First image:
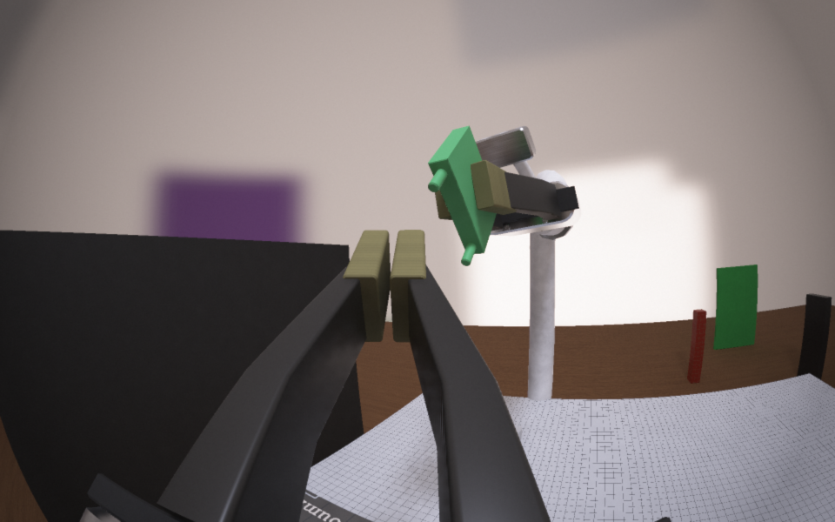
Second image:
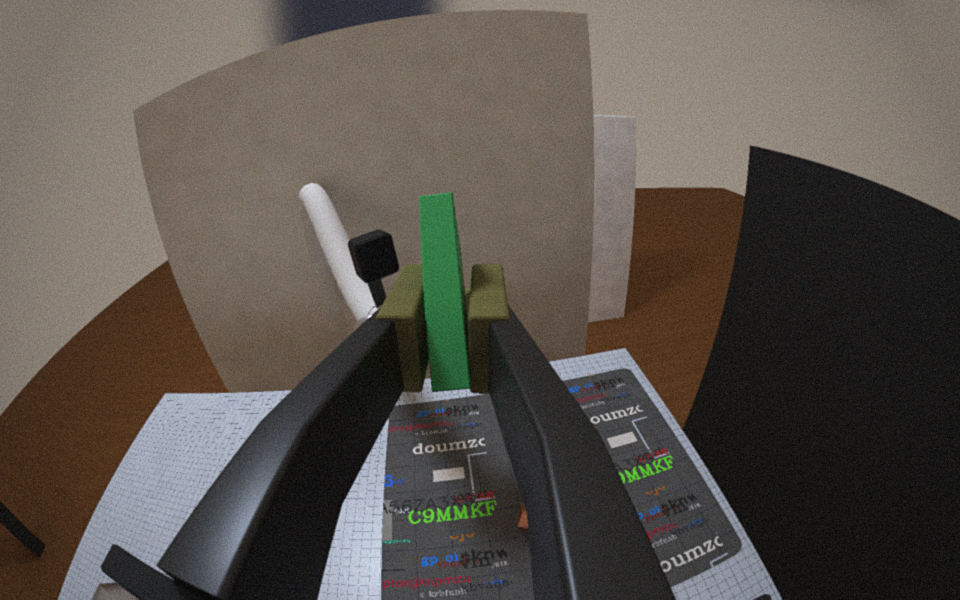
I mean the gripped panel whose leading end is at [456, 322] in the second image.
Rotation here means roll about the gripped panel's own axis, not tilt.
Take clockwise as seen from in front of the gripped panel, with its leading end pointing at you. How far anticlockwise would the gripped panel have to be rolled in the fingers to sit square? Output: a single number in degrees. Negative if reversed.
6

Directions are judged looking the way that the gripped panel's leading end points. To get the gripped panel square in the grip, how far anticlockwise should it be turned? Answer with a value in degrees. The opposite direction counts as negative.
-6
